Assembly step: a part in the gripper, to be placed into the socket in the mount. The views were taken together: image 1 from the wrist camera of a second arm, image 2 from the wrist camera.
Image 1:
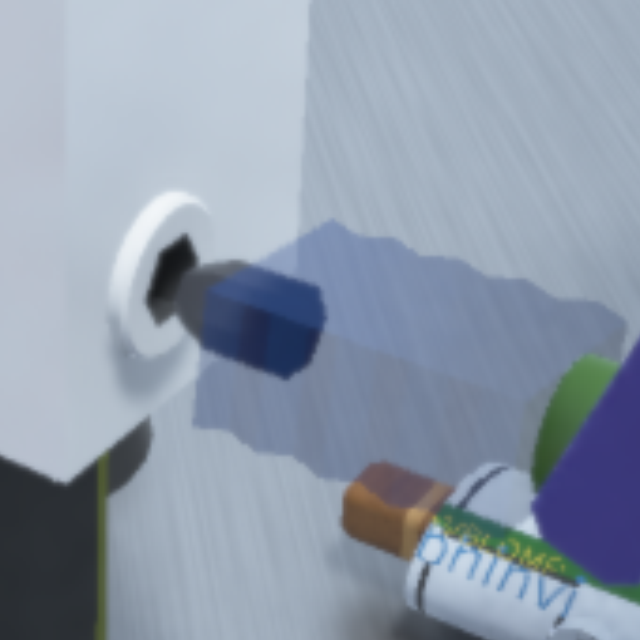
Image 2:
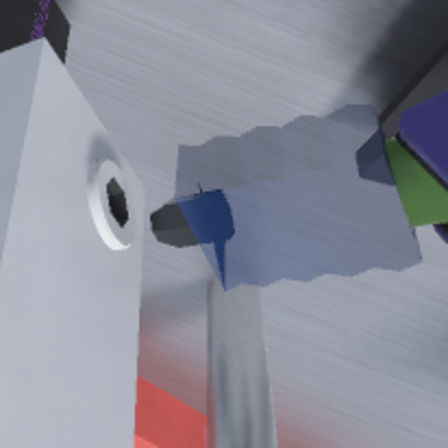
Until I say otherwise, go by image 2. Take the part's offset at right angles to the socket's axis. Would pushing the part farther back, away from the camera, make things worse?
Yes
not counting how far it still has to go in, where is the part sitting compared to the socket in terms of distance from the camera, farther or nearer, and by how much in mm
farther, 1.6 mm
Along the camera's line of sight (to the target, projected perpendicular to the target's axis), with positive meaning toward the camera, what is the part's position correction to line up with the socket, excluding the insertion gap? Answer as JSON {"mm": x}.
{"mm": 1.6}
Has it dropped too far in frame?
Yes
